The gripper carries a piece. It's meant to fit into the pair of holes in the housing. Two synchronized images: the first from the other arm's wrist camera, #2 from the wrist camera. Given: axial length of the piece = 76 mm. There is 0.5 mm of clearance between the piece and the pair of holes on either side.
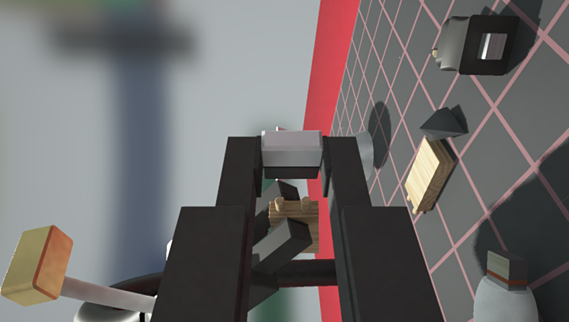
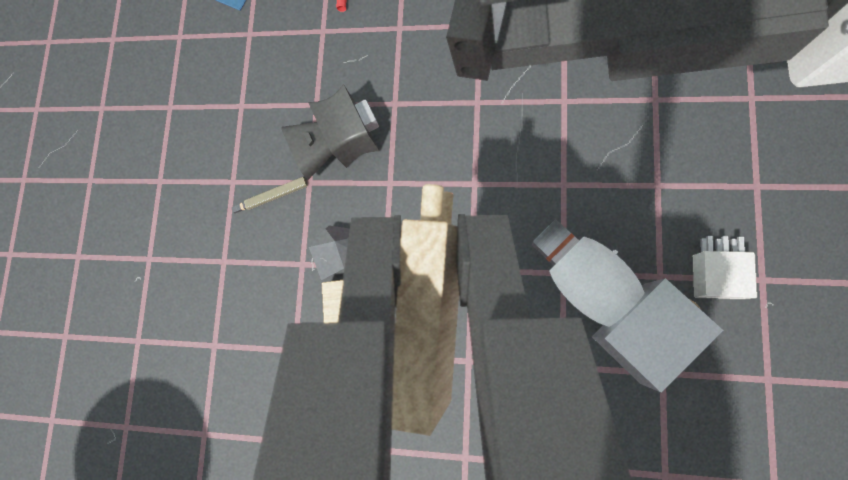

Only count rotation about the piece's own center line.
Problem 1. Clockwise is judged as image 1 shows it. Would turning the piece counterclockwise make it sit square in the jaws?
yes
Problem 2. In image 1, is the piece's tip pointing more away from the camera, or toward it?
toward
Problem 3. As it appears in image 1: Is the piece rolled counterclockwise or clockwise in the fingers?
clockwise
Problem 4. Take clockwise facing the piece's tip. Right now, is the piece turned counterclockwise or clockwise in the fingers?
clockwise
